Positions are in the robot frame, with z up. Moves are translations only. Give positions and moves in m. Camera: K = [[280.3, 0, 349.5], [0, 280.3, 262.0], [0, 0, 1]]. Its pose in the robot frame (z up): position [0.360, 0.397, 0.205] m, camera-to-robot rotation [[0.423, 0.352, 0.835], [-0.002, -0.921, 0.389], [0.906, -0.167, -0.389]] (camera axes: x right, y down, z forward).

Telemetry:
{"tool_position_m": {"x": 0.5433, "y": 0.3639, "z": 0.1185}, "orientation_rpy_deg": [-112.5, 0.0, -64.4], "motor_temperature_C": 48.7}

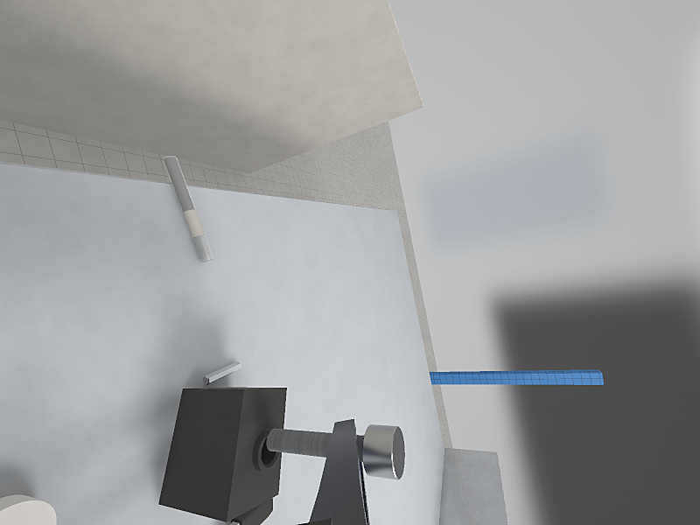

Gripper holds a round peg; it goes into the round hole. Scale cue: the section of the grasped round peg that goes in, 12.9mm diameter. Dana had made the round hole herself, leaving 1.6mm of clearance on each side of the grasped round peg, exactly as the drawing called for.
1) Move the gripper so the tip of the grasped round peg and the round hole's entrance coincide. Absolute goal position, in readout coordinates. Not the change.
{"x": 0.5435, "y": 0.3578, "z": 0.1184}
